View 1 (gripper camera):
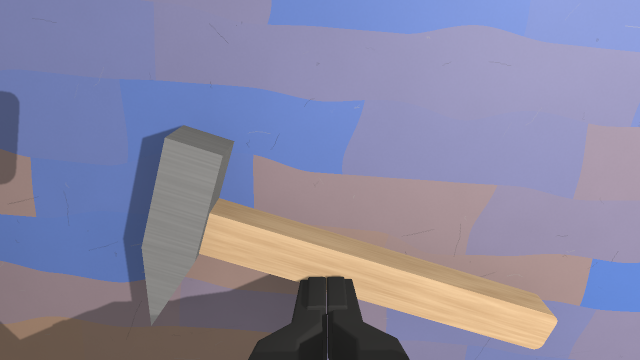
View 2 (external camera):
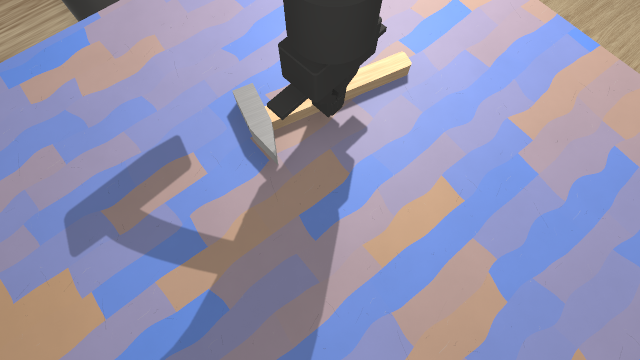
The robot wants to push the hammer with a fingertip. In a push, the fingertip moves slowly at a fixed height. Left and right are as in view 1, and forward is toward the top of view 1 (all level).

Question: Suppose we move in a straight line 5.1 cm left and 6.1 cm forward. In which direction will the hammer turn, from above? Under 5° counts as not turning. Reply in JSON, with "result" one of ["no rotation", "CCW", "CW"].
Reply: {"result": "CCW"}

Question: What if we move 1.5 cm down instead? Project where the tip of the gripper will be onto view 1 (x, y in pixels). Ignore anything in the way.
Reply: (326, 280)

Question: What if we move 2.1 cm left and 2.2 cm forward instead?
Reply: (275, 255)

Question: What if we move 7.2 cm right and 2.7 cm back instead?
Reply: (490, 354)
